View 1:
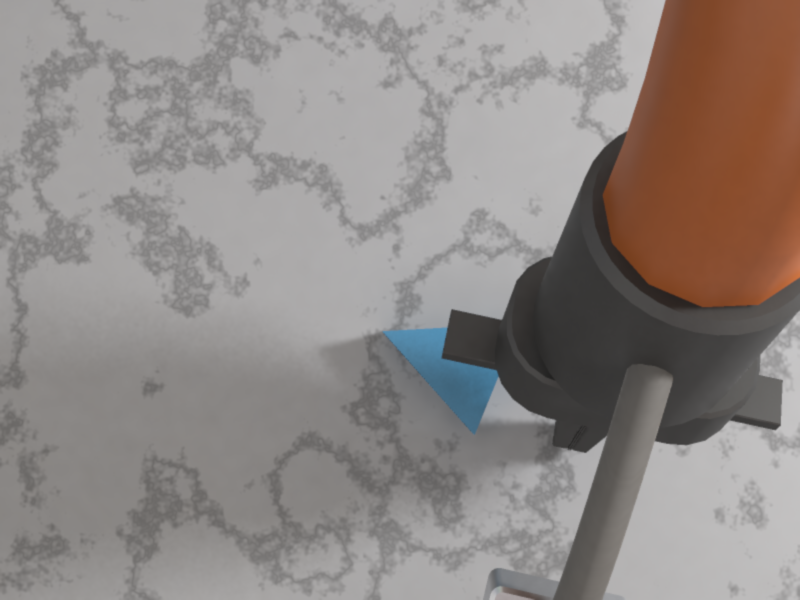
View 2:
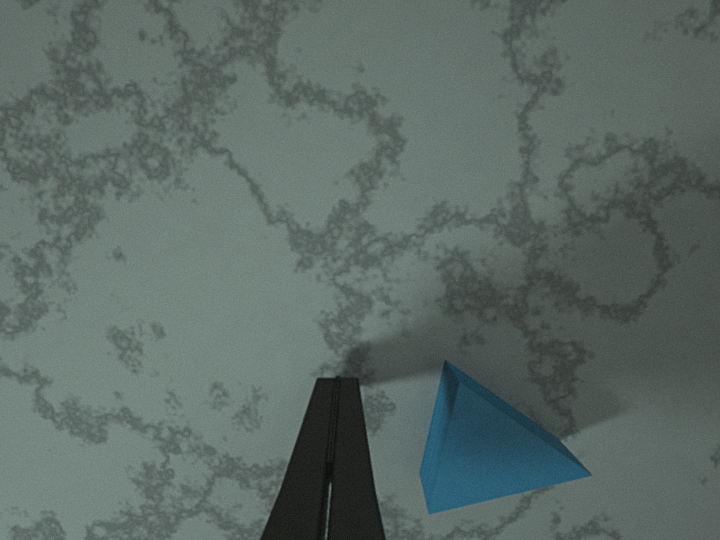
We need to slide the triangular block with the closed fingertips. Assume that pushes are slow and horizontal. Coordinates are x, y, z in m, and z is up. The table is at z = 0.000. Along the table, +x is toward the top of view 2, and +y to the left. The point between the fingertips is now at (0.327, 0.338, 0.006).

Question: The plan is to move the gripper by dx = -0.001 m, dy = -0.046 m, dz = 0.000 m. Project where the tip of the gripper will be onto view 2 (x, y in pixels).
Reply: (460, 390)

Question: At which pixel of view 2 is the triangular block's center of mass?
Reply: (483, 440)

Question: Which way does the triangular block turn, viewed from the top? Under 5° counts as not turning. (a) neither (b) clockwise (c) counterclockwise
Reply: b
